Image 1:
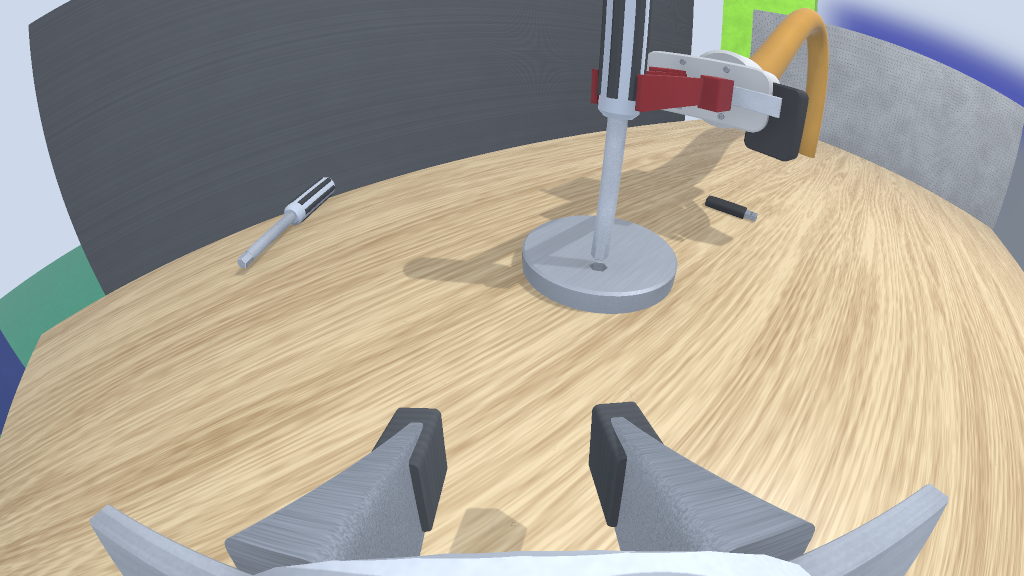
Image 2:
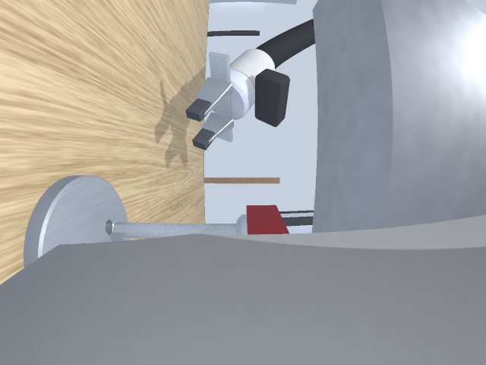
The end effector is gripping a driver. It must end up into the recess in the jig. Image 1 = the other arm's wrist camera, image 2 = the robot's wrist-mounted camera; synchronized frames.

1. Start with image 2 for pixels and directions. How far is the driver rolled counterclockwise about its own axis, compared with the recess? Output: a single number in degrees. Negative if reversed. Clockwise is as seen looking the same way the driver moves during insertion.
-2
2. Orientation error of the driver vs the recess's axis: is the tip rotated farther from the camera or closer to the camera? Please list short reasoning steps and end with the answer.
If it were straight, the driver would be seen about 59° from end-on
It's seen about 57° from end-on
Its rear end leans 59 - 57 = 2° closer to the camera, so its tip points farther from the camera
Final answer: farther
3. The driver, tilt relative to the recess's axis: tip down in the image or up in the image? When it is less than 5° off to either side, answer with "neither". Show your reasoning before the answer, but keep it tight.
Tip at (116, 229)
50 mm back along its center line: (187, 231)
If it were straight, that would be at (188, 233)
The difference has a component of 1.6 px up in the image
At about 1.67 px/mm, that's 1.6 / 1.67 = 1.0 mm
Its rear end leans asin(1.0 / 50) = 1° that way, so its tip points down in the image
Final answer: neither
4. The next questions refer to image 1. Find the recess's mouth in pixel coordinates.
(598, 266)
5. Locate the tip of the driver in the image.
(599, 256)
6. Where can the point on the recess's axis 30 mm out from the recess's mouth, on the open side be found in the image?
(603, 218)
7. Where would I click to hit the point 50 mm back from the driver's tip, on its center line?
(611, 172)
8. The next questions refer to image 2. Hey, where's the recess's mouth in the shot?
(109, 227)
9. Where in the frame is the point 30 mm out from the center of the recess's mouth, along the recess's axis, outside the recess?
(149, 229)
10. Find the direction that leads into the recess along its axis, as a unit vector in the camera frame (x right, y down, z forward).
[-1.00, 0.00, 0.00]
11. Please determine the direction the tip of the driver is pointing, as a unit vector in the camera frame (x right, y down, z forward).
[-1.00, 0.02, 0.03]
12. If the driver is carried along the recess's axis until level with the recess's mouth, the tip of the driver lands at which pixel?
(109, 228)
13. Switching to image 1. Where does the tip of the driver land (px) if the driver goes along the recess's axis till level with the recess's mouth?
(598, 265)
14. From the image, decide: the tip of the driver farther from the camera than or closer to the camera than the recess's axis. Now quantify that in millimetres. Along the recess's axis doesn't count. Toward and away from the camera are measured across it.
farther, 1.2 mm
